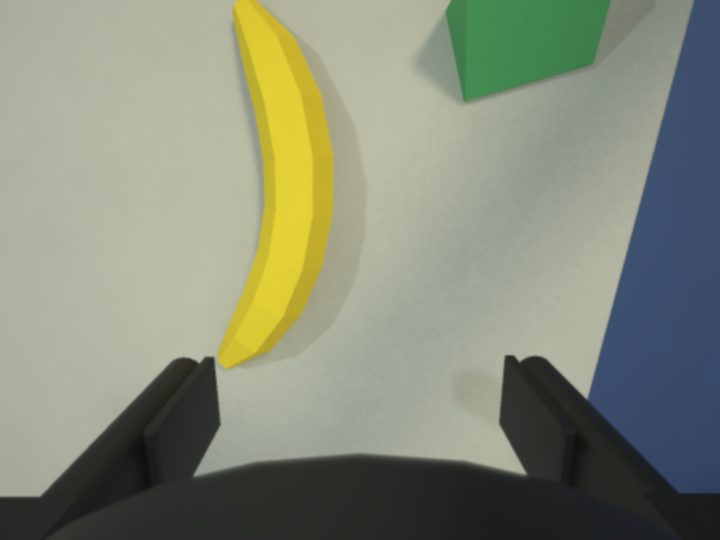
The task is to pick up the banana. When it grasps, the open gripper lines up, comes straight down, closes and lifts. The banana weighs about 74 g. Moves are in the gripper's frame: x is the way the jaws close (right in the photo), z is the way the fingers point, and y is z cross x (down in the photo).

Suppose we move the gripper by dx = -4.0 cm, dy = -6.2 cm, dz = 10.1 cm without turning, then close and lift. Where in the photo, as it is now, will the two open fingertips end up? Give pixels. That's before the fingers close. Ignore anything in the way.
(192, 149) and (348, 149)

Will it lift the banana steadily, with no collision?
Yes
